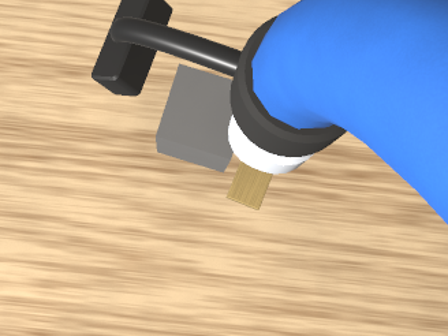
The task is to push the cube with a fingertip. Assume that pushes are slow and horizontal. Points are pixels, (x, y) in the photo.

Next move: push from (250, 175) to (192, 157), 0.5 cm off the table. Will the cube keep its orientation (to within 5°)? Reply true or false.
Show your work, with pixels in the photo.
In the photo, it goes mostly left.
The center of mass is at (202, 121). Projected to the push's height, it's at (200, 128).
The push's line passes below the center of mass.
Pushing left, below the center of mass, turns it clockwise.
Answer: false
